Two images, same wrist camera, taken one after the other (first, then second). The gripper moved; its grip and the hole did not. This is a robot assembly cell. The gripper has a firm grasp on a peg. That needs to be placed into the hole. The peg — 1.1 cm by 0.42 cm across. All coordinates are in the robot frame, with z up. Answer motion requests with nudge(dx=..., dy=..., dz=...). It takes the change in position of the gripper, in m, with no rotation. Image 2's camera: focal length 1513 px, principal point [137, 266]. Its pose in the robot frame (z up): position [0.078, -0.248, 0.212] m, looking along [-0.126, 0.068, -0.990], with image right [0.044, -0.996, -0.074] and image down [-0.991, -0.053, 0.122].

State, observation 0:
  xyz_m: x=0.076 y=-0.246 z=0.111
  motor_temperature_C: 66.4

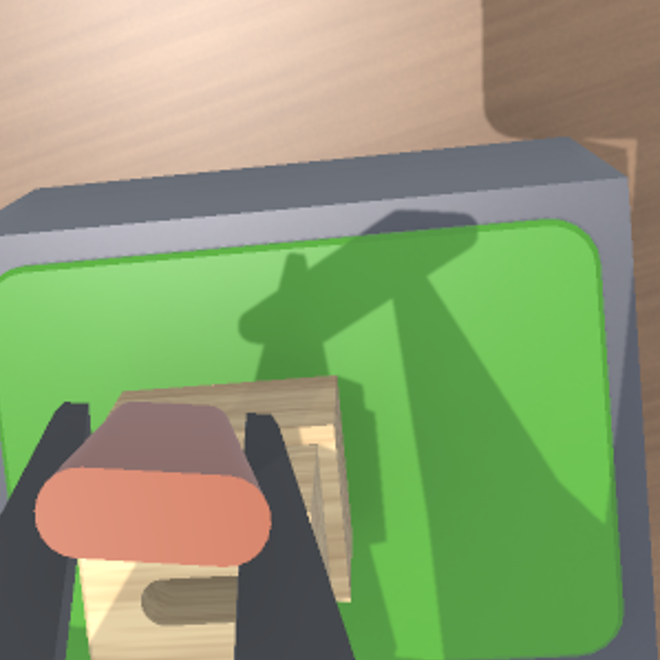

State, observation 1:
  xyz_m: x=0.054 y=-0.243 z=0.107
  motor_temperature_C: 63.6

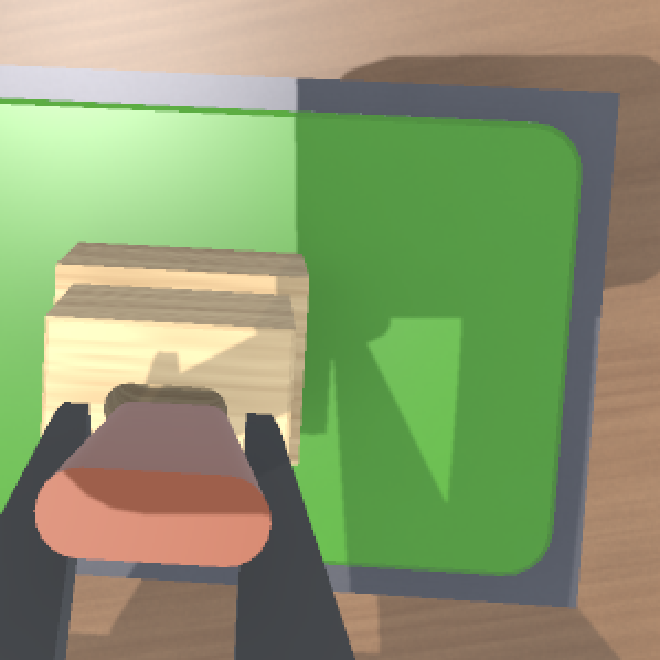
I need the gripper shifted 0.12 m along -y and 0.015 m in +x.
nudge(dx=0.015, dy=-0.120, dz=0.000)
